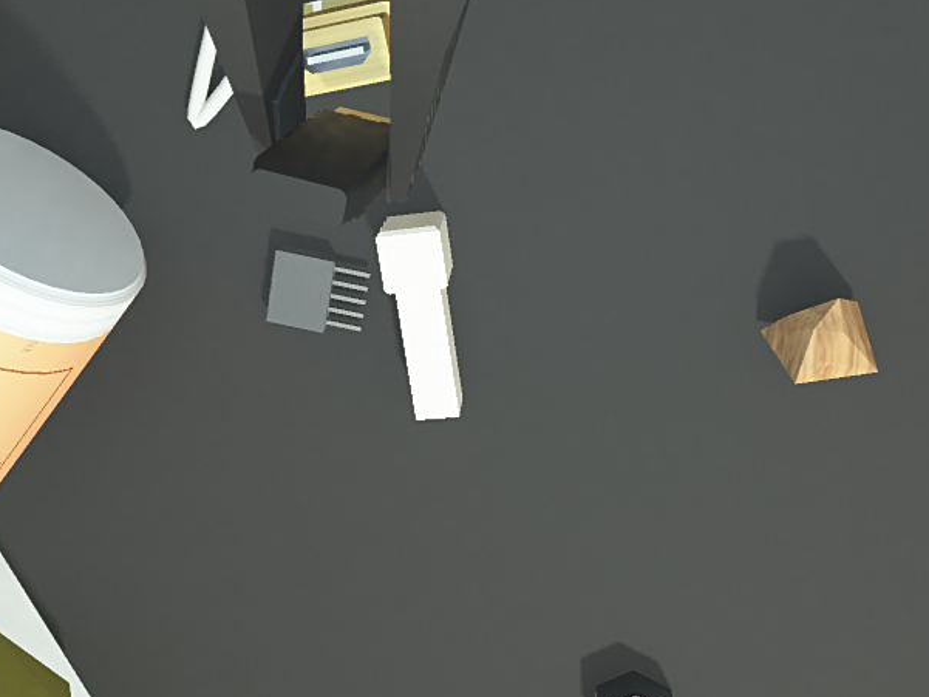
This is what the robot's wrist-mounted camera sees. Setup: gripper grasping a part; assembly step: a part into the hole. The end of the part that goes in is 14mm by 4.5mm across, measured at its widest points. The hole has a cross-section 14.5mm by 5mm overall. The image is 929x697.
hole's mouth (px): (334, 56)
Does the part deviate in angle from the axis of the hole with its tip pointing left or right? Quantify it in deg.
right, 4°
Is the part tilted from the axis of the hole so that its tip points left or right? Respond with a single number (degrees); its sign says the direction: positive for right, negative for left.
4
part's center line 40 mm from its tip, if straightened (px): (332, 175)
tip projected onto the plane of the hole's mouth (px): (376, 121)
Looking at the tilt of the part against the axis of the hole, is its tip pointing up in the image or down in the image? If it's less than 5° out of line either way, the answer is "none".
none
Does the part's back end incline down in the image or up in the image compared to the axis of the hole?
down
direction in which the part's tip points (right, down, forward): [0.24, -0.33, 0.91]
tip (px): (373, 126)
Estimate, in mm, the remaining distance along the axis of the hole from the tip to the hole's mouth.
Unclear when looking along the axis: roughly 0 to 21 mm. A side view would settle it.
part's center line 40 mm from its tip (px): (313, 181)
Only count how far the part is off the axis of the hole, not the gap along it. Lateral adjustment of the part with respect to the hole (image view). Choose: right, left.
Left
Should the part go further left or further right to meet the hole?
left
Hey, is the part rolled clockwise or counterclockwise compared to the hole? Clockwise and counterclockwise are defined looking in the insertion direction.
clockwise
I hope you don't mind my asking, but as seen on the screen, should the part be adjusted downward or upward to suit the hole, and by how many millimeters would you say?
Upward, 12.5 mm
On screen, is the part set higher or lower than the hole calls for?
lower
